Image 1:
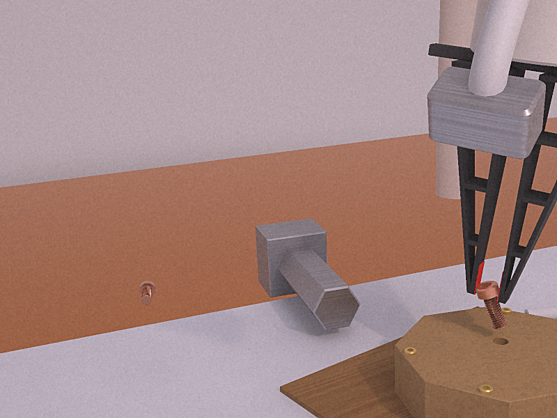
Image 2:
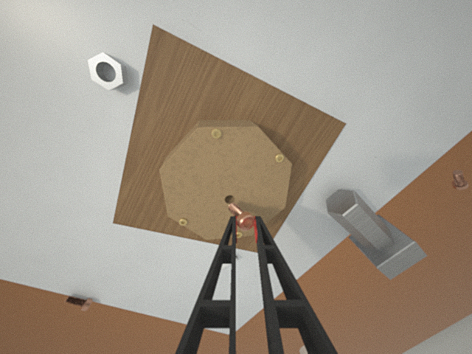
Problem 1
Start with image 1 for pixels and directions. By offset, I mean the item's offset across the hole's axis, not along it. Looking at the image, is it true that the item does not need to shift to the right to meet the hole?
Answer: No

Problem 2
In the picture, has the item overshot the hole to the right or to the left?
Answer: It has overshot to the left.

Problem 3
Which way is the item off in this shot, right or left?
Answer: It's off to the left.

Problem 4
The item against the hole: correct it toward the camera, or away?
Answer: toward the camera

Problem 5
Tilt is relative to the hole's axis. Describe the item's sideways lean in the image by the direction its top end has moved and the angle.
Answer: Left, 18°
